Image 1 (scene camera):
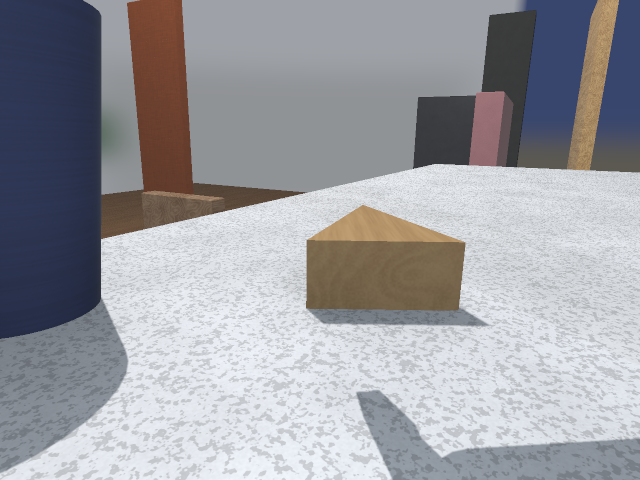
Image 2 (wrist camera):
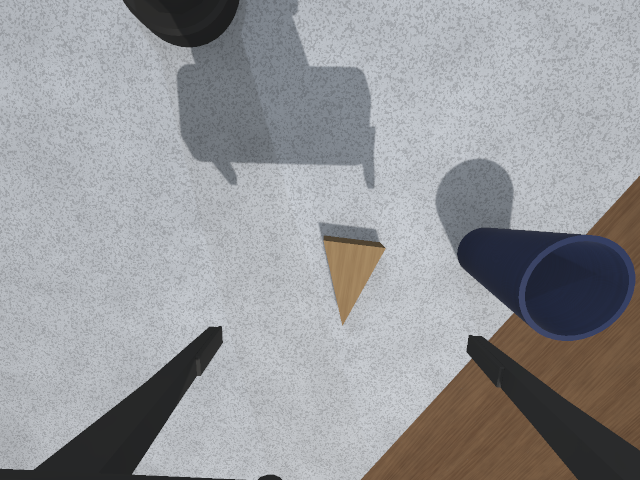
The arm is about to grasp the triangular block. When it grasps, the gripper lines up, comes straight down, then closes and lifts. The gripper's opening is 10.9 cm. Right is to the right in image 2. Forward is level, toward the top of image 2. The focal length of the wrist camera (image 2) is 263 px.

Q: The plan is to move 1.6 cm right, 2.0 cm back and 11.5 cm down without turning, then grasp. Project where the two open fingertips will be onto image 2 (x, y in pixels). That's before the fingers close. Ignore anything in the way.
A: [291, 284] and [414, 288]

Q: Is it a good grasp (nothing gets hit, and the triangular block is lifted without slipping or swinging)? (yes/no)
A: yes

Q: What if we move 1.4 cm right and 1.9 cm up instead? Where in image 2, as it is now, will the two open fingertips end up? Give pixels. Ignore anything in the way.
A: [240, 362] and [532, 373]

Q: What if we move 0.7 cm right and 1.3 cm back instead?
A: [240, 360] and [480, 369]

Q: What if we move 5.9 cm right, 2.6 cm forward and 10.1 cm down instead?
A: [341, 236] and [478, 240]

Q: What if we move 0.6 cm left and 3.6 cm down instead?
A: [236, 300] and [423, 306]

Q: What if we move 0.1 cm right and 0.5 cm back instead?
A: [226, 344] and [468, 353]

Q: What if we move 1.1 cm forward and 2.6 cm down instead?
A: [239, 288] and [443, 295]

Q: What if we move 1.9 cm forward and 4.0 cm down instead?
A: [247, 266] and [434, 272]
